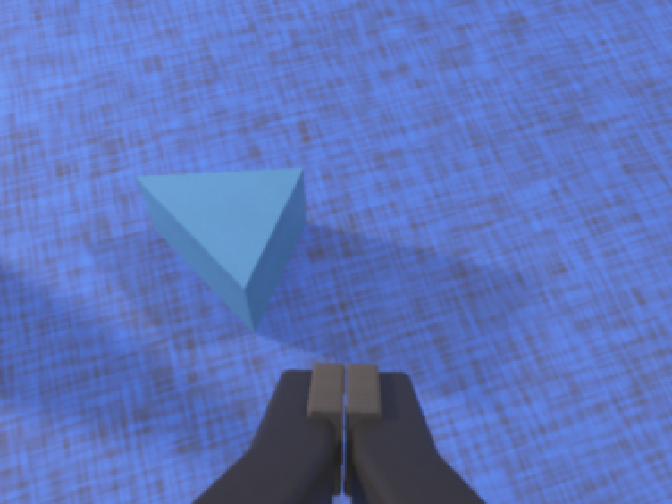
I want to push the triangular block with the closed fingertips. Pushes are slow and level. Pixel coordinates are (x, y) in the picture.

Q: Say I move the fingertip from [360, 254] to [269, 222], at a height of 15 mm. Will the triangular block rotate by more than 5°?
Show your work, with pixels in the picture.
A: In the picture, it goes mostly left.
The center of mass is at [233, 236]. Projected to the push's height, it's at [235, 244].
The push's line passes above the center of mass.
Pushing left, above the center of mass, turns it counterclockwise.
Answer: Yes
